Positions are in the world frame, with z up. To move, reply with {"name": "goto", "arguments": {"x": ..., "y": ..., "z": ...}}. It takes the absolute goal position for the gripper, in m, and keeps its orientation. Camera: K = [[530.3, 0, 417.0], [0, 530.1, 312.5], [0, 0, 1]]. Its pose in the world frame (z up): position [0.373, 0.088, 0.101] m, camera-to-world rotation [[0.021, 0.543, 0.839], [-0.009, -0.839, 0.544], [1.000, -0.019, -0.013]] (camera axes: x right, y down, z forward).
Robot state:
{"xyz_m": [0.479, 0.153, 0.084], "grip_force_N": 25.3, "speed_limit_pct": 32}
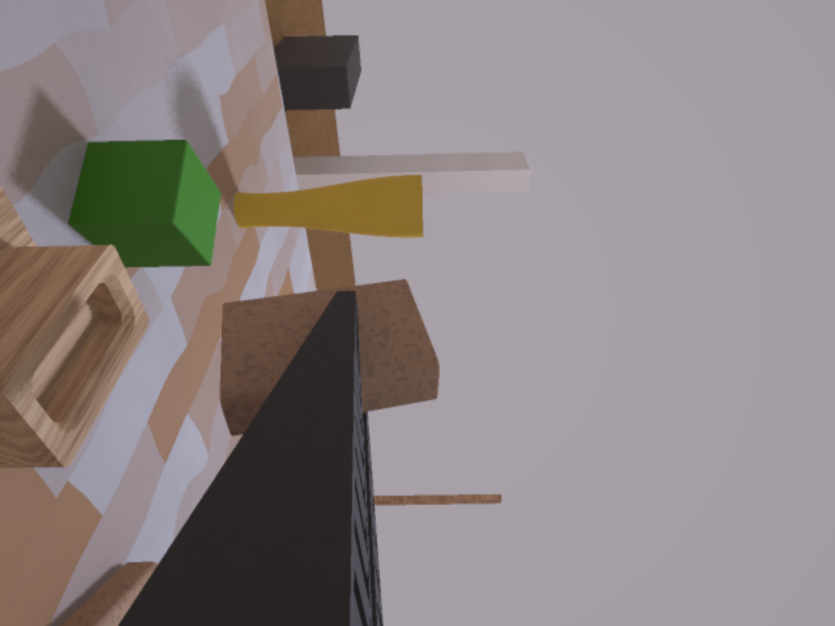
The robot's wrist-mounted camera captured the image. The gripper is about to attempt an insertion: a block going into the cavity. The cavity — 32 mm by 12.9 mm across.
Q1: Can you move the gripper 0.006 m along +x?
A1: {"name": "goto", "arguments": {"x": 0.485, "y": 0.153, "z": 0.084}}
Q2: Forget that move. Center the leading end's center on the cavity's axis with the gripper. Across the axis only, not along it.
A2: {"name": "goto", "arguments": {"x": 0.475, "y": 0.156, "z": 0.084}}
